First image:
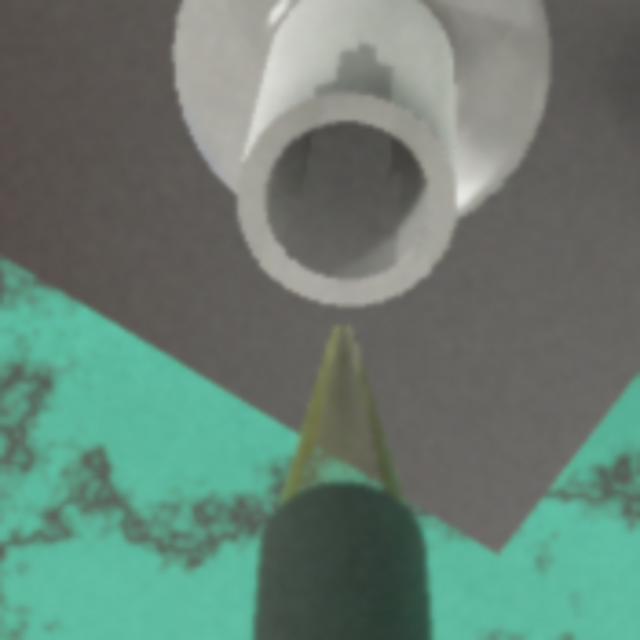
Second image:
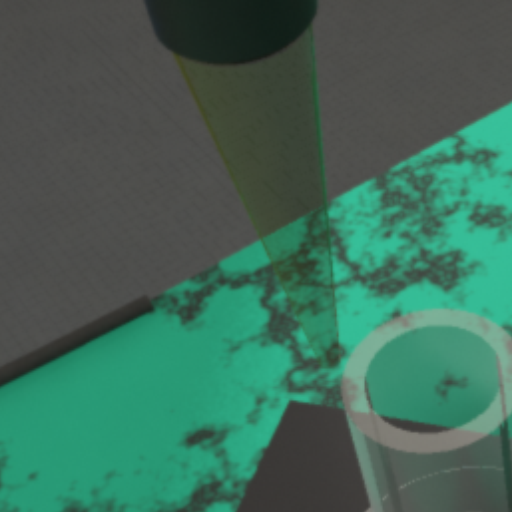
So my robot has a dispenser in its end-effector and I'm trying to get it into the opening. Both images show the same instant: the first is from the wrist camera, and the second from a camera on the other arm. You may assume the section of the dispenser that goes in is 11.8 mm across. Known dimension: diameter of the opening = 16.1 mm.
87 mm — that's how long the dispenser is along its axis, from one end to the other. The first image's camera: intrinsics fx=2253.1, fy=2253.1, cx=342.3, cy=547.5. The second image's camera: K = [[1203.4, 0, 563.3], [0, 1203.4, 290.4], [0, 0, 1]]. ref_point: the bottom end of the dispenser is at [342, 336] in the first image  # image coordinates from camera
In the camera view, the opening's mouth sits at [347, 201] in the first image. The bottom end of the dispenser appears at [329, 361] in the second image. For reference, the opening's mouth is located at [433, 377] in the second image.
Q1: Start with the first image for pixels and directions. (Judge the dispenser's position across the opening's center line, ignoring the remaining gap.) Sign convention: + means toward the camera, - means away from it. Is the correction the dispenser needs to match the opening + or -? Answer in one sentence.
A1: The correction is +.
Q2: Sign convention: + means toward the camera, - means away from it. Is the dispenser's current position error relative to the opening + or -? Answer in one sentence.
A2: The error is -.
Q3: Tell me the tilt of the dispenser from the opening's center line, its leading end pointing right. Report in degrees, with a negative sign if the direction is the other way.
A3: -2
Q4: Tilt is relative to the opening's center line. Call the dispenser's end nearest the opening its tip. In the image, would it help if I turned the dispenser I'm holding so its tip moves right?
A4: Yes
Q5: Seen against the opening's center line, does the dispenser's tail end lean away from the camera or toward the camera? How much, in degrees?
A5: 0 degrees
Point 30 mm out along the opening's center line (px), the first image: [334, 313]
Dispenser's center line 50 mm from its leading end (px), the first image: [342, 578]
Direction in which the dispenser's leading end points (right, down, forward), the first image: [0.00, -0.45, 0.89]
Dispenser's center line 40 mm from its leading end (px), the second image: [252, 74]
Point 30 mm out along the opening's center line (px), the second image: [399, 186]
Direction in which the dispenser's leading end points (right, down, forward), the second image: [0.02, 0.65, 0.76]
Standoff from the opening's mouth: 8 mm
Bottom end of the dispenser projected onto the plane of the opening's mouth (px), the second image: [341, 403]
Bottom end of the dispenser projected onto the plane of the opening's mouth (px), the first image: [345, 307]
